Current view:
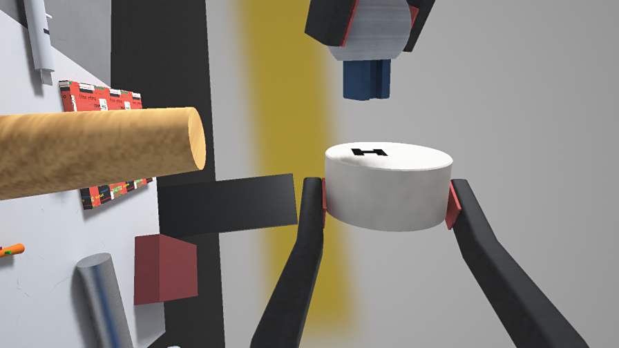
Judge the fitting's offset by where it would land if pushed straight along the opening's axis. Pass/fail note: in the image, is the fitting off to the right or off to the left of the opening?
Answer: Off to the left

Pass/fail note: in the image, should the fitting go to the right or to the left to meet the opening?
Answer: To the right

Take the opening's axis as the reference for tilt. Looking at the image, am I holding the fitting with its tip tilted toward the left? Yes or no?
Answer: No

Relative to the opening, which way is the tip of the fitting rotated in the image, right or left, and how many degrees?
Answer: Right, 2 degrees
